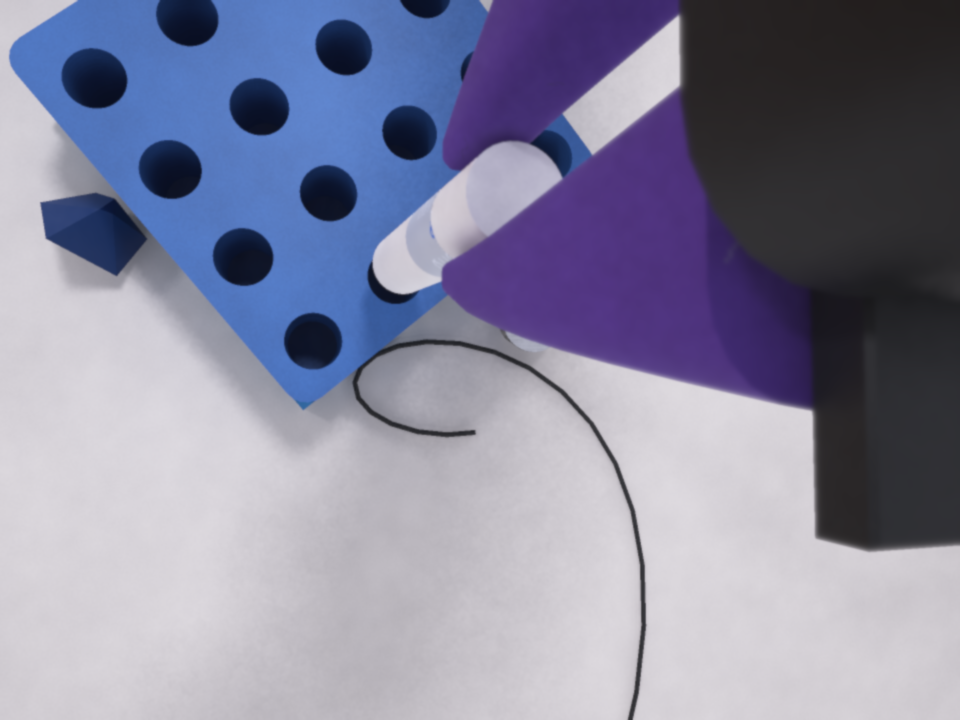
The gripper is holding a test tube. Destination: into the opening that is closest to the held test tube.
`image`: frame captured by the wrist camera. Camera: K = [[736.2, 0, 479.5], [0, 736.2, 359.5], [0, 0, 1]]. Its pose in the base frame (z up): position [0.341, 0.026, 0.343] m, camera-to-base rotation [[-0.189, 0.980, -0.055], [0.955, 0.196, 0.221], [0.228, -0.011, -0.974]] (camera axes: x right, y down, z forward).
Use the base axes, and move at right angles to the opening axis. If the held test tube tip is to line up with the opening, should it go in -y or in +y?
+y
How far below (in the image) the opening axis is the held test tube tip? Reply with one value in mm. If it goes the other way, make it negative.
-0.5
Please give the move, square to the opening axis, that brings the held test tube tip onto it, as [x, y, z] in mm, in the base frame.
[0.3, 1.2, 0.0]
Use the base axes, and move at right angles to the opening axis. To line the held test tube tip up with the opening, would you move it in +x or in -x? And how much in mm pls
0.3 mm +x
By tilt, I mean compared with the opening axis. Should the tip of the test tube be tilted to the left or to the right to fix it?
The tip should be tilted to the right.
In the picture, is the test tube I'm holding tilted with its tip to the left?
Yes
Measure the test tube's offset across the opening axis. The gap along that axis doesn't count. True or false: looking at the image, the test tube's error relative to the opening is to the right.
False
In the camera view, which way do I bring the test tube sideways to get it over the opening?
To the right
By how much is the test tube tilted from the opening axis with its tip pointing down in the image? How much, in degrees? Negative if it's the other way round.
-1
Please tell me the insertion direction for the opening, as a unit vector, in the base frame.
[0.00, 0.00, -1.00]
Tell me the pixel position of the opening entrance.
[395, 276]
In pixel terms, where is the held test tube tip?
[402, 264]
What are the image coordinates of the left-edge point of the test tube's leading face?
[375, 263]
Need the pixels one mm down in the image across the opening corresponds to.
2.7
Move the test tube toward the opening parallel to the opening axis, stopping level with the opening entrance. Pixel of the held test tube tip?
[392, 274]
